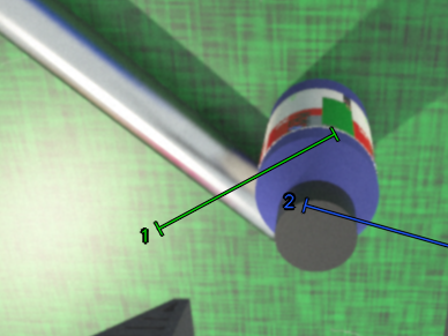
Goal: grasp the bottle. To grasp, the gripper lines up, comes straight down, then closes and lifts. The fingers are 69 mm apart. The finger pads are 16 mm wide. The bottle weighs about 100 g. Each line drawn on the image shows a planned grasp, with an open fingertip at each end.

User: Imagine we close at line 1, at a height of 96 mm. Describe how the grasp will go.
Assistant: The fingers miss it, and close on air.
